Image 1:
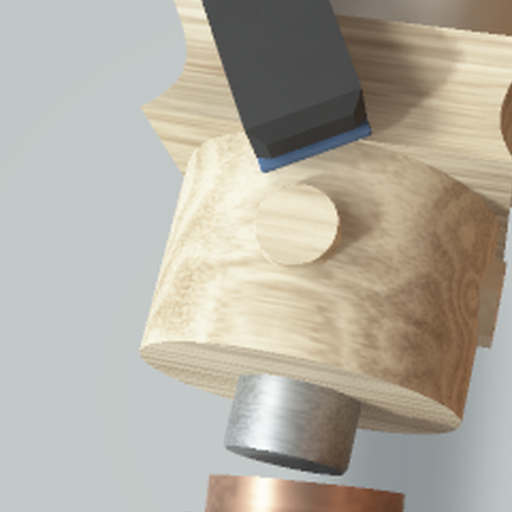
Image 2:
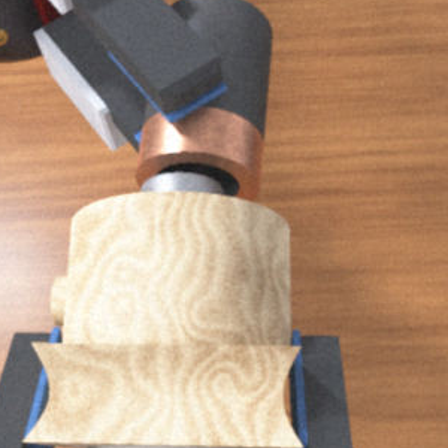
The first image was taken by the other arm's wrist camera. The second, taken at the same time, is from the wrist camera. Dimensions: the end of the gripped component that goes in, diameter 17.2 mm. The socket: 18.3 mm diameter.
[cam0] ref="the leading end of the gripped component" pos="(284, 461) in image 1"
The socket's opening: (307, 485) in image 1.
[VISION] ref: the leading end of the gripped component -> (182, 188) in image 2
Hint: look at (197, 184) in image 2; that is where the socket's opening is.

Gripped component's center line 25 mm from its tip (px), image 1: (324, 286)
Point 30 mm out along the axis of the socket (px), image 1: (328, 271)
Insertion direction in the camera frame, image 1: [-0.10, 0.99, -0.12]
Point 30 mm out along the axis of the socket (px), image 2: (181, 316)
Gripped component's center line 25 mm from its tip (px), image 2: (178, 304)
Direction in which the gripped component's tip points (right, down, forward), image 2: [0.02, -0.96, 0.28]
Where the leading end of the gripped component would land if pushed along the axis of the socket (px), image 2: (183, 176)
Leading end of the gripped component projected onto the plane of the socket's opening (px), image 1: (282, 482)
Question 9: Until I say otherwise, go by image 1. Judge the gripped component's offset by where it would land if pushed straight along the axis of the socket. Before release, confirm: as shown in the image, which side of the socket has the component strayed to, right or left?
Left
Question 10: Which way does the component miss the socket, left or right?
left
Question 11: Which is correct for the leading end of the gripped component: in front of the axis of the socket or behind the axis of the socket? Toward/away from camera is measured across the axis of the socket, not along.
In front
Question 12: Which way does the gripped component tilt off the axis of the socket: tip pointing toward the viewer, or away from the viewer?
Toward
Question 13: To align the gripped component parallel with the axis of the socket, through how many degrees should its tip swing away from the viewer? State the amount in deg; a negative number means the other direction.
3.4
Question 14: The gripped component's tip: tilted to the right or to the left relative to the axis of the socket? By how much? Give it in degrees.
6.9° left
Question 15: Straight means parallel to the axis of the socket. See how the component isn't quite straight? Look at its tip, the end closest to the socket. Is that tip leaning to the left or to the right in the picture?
Left
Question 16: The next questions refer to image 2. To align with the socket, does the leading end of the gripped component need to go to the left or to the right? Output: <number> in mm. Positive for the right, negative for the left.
3
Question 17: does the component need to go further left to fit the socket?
no
